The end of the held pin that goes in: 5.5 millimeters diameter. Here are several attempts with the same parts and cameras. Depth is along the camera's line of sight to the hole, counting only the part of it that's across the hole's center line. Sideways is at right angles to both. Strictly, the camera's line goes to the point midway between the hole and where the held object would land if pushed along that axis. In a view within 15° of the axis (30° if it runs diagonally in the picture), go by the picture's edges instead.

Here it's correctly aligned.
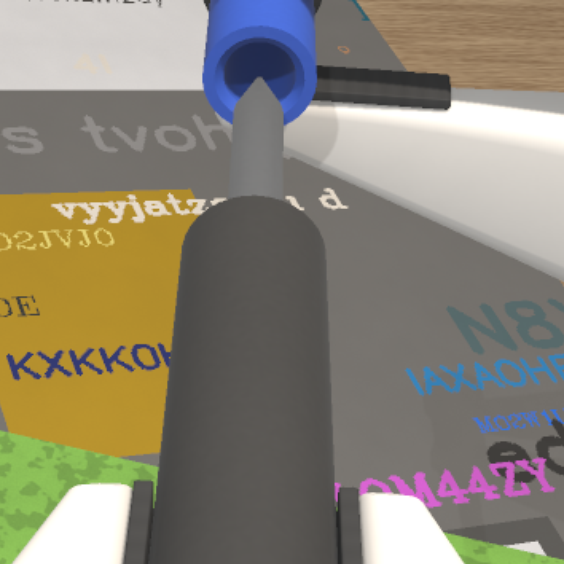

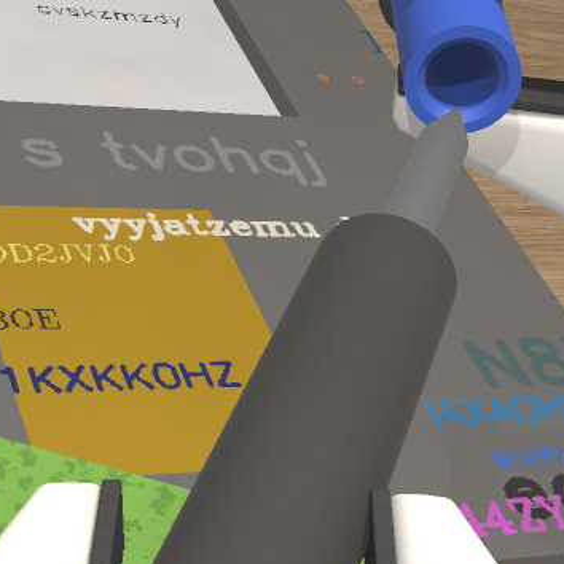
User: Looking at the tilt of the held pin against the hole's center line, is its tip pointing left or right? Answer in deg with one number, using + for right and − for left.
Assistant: 15.4
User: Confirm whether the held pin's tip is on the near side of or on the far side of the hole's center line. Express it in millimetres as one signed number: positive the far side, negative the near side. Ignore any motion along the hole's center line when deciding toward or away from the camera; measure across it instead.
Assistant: 3.3
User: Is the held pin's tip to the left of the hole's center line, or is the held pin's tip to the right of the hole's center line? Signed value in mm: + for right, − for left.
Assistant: -1.3

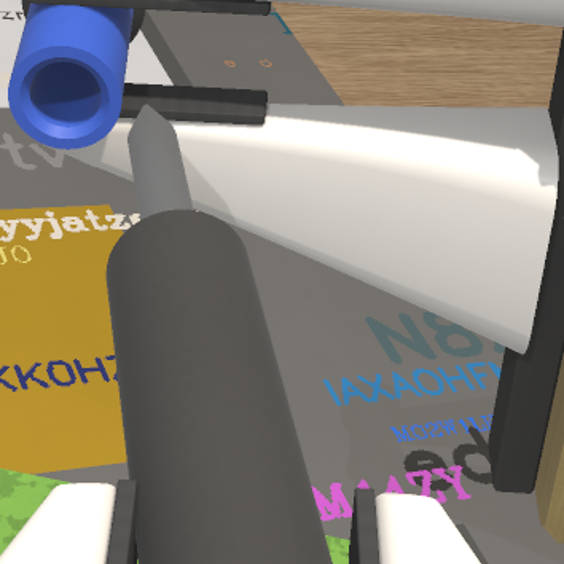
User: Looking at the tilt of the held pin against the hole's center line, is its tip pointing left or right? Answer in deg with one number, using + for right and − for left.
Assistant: -6.9
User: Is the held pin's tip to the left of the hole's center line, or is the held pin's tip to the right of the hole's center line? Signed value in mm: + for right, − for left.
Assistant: 9.3

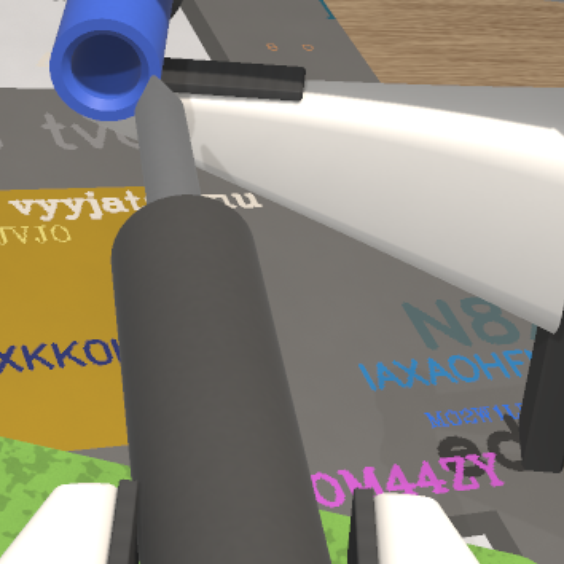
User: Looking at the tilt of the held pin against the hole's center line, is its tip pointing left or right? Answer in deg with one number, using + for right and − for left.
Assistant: -8.4
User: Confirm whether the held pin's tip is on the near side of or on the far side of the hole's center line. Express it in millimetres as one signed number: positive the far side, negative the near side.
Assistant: -2.7
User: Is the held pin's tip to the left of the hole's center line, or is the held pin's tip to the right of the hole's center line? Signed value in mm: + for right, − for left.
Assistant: 5.6

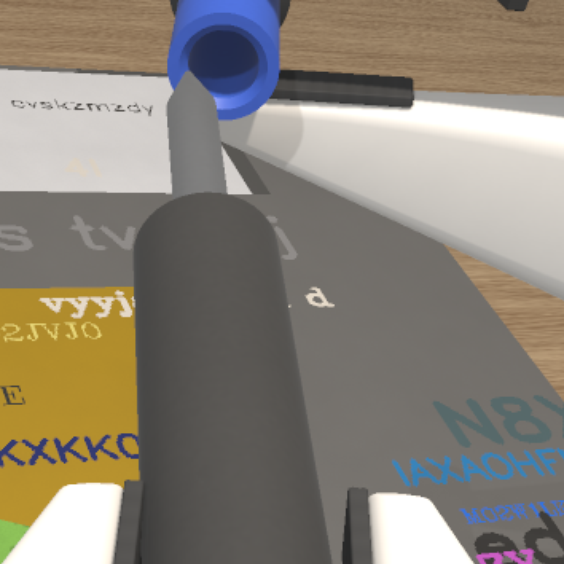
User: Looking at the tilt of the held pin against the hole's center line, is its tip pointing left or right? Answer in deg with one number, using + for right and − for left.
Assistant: -6.3
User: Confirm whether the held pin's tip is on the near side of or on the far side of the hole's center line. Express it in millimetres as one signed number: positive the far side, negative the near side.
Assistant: -0.2
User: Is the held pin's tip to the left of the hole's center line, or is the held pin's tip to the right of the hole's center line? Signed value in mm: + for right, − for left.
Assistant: -3.9

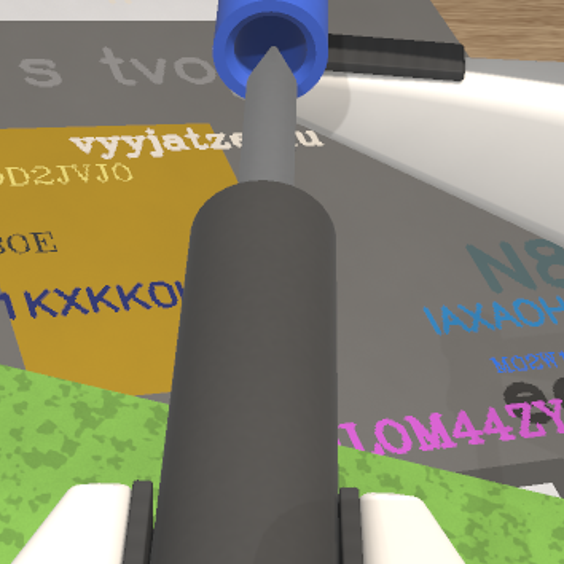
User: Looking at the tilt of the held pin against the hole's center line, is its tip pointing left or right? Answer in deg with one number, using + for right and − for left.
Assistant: 0.1
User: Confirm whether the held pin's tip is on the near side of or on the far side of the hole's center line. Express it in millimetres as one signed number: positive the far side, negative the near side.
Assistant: -0.9
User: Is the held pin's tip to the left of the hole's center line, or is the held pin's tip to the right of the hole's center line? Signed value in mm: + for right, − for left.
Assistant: 0.4

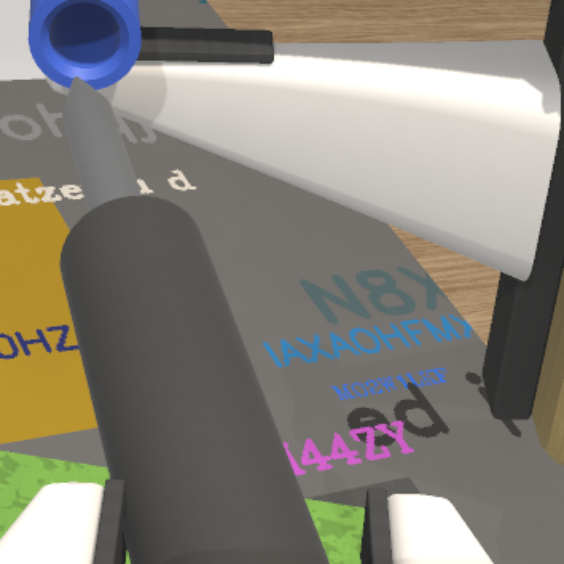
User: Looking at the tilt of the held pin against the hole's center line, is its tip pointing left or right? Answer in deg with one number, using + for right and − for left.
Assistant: -8.3
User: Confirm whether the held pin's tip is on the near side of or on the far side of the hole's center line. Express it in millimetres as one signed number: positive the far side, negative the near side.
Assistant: 1.4
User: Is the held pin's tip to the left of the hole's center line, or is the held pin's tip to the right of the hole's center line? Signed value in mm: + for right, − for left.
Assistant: -0.9

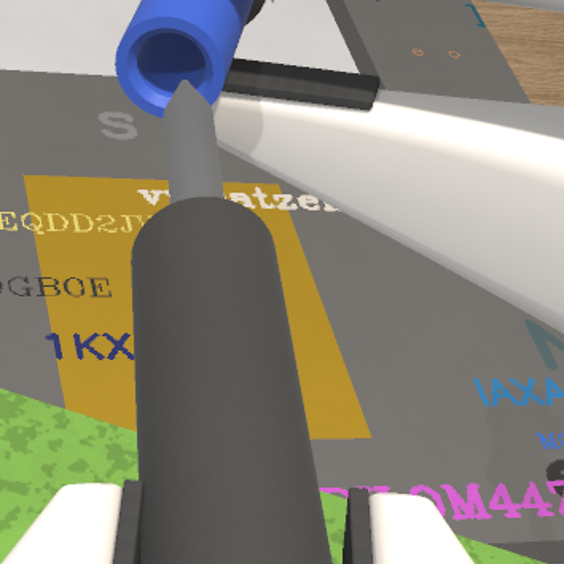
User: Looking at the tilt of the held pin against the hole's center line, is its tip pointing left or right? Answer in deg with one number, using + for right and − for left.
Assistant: -12.2
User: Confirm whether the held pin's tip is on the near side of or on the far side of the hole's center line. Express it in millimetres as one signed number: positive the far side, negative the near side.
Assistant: -1.6
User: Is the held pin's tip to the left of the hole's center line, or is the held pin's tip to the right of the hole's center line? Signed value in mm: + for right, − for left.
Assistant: 2.1
